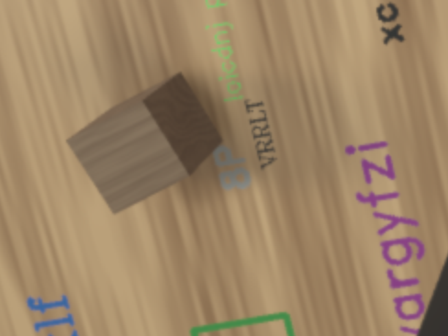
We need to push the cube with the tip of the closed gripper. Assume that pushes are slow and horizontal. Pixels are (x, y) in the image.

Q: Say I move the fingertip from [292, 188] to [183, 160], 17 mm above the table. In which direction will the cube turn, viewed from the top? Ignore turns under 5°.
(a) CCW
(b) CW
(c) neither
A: c
